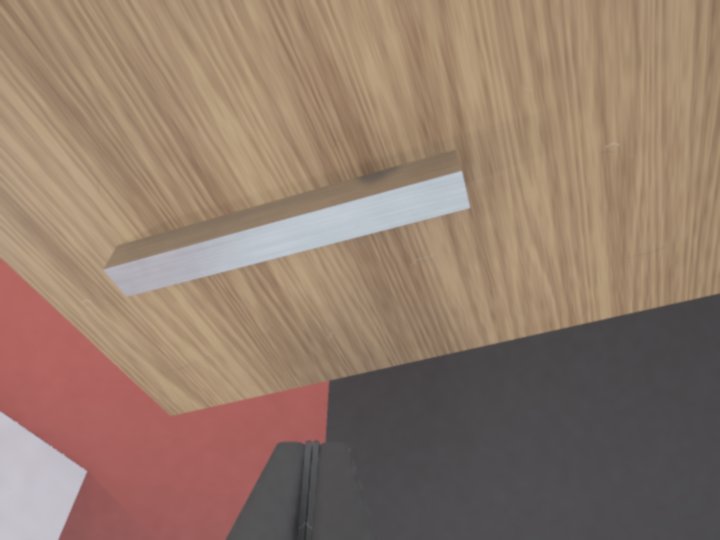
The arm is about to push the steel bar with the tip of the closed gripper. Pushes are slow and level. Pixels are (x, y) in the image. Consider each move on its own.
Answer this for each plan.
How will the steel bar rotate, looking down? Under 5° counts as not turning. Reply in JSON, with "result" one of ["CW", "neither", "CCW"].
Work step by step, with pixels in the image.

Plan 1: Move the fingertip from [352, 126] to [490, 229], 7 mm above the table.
Center of mass: [279, 228]
Looking along the push, its line passes 74 mm left of the center of mass.
Pushing on the left turns it clockwise.
Answer: {"result": "CW"}

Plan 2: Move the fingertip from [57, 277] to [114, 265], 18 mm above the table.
Center of mass: [279, 228]
Looking along the push, its line passes 3 mm left of the center of mass.
That leaves almost no lever to turn it.
Answer: {"result": "neither"}
